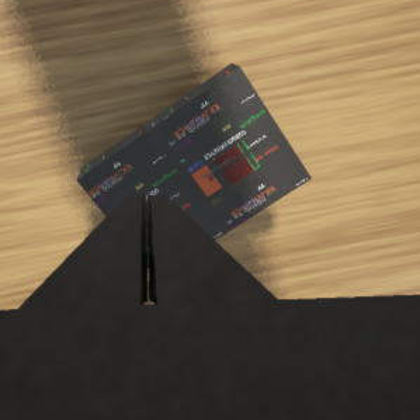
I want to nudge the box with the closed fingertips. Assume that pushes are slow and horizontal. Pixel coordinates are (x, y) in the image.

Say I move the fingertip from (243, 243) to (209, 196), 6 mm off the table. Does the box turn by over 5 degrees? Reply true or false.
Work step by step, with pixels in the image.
In the image, it goes mostly up.
The center of mass is at (193, 172).
The push's line passes through the center of mass.
Pushing up, through the center of mass, slides it with almost no turn.
Answer: false
